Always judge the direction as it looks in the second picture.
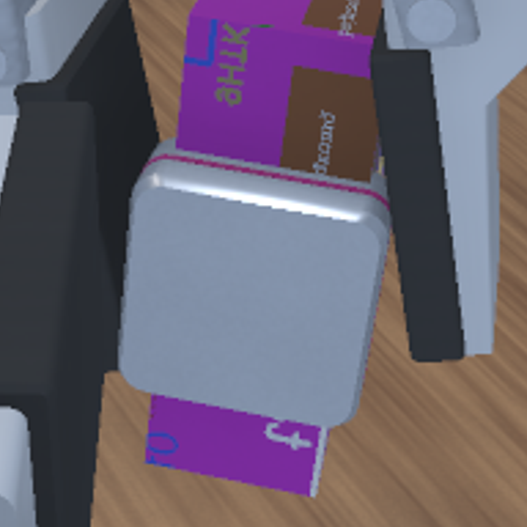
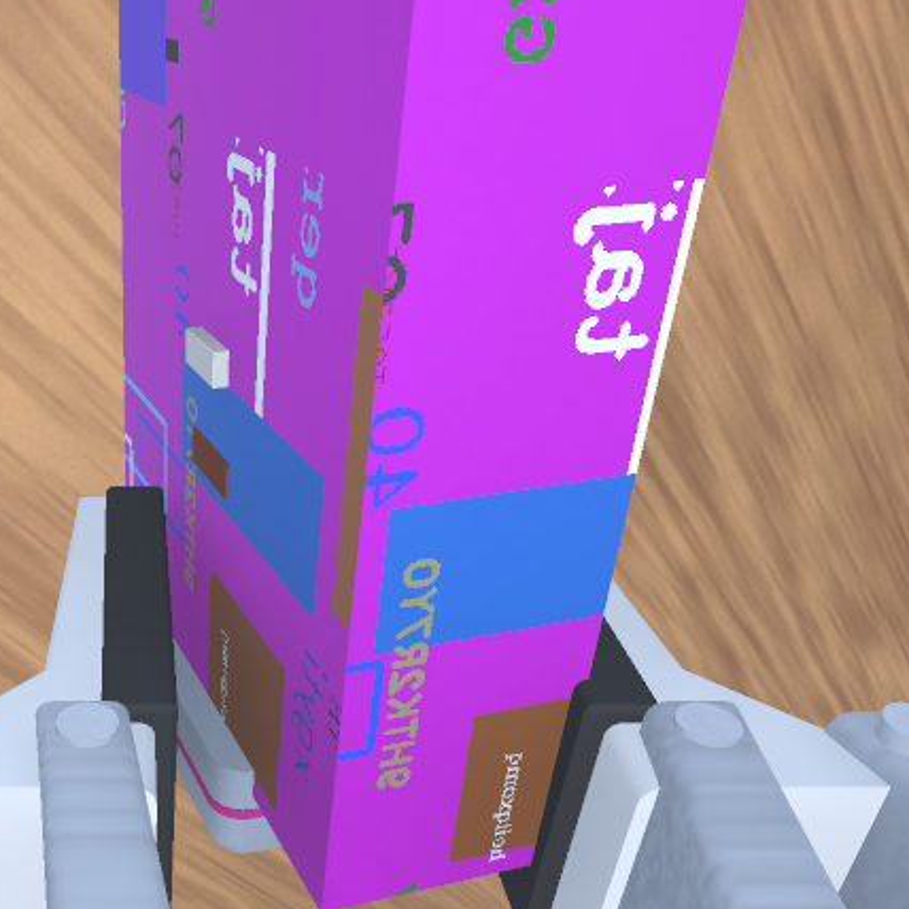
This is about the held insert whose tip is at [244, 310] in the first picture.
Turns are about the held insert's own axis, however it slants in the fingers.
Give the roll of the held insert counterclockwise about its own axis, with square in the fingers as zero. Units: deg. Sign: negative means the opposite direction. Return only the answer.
16
